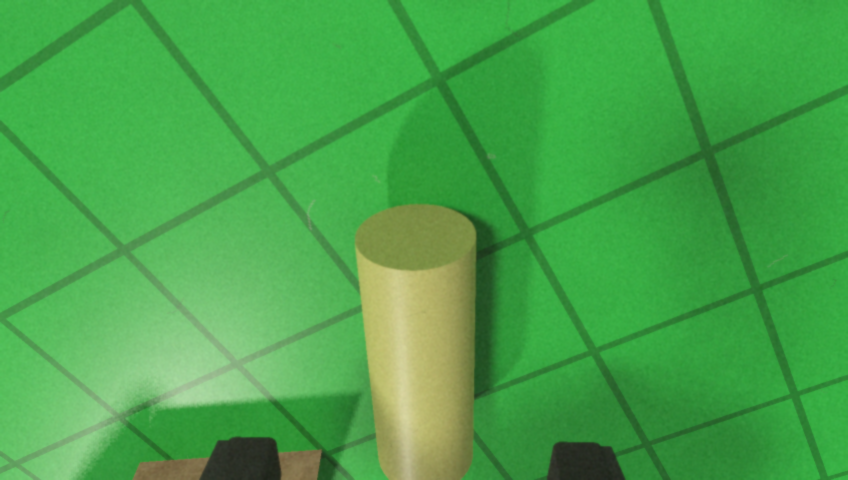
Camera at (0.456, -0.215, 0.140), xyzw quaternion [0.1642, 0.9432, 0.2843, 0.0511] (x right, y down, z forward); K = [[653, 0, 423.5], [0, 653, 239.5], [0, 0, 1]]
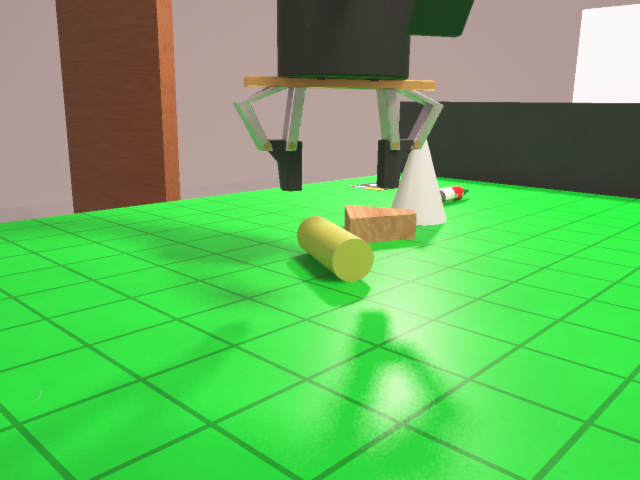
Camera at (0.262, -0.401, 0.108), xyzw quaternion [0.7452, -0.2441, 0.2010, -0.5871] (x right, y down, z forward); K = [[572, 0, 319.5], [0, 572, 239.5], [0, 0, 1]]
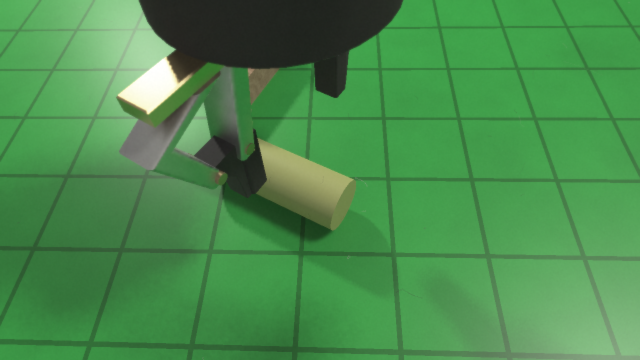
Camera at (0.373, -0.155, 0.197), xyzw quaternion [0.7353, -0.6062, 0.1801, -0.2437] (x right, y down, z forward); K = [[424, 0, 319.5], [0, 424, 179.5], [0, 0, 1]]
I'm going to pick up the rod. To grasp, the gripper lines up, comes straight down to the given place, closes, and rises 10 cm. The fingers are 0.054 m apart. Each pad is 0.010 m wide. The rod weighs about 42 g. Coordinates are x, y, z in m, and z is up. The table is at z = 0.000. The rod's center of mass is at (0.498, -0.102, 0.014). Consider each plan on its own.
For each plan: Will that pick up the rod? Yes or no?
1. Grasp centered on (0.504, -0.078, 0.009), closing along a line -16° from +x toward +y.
Yes
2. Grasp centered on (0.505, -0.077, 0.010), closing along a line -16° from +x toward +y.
Yes
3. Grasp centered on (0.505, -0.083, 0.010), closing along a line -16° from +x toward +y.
Yes
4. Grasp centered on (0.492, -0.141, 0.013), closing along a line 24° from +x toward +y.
No
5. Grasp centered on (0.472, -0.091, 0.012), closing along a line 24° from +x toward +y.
No
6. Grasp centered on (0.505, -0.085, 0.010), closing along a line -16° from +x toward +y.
Yes
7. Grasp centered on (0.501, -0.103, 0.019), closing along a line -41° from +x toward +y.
No
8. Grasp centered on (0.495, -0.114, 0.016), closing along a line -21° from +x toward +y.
Yes
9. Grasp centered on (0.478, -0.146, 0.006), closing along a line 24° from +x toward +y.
No
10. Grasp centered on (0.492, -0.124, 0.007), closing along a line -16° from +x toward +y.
Yes
